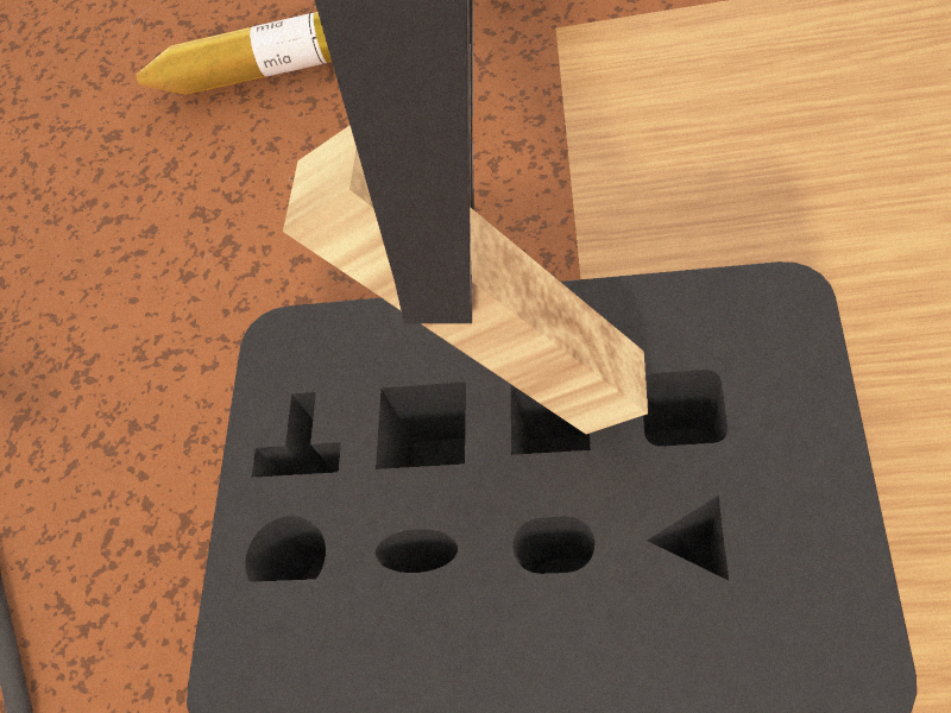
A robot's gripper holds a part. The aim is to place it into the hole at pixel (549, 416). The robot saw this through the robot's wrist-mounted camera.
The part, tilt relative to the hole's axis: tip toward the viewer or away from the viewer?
toward
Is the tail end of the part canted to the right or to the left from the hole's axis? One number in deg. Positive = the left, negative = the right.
29
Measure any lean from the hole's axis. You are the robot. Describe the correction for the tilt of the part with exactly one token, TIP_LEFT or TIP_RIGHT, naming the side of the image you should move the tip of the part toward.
TIP_LEFT
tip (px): (614, 392)
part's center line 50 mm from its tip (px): (462, 278)
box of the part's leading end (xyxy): [584, 351, 647, 434]
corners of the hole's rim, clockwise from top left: (510, 384), (586, 378), (590, 450), (511, 454)
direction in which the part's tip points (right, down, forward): [0.64, 0.43, 0.63]
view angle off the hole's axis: 25°
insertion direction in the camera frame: [0.17, 0.47, 0.87]
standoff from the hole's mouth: 0.7 cm
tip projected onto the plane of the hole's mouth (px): (616, 406)
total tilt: 31°
